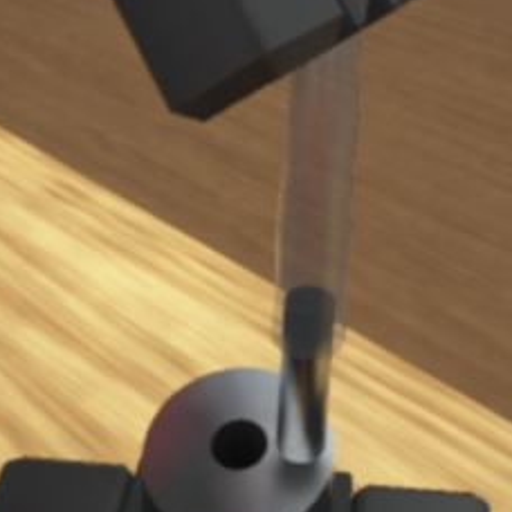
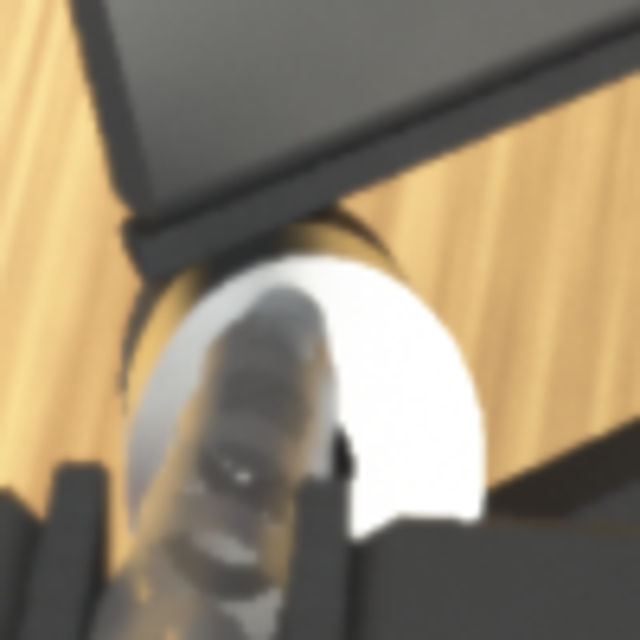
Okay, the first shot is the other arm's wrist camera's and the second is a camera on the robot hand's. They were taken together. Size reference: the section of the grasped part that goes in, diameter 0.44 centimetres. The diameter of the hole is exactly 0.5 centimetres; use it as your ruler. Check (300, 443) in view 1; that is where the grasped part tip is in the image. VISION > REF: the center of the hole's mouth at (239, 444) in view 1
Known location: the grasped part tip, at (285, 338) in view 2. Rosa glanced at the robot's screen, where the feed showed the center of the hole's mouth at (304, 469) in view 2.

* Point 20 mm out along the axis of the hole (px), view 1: (245, 239)
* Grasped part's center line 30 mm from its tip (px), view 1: (322, 98)
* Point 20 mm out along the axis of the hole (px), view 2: (346, 600)
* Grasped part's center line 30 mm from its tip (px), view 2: (218, 560)
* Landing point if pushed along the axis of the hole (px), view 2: (283, 333)
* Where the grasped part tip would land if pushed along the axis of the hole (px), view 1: (300, 455)
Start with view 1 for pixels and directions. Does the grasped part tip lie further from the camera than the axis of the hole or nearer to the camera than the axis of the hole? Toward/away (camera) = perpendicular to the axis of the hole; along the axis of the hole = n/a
Nearer
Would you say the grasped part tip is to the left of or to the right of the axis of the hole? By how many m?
Right, 0.005 m
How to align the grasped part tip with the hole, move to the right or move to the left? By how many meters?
Left, 0.005 m
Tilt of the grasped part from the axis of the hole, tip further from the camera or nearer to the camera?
Nearer
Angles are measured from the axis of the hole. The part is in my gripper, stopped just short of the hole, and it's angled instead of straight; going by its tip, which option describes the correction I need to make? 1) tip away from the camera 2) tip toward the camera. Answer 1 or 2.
1
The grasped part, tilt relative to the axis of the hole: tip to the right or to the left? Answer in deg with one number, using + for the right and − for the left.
-1
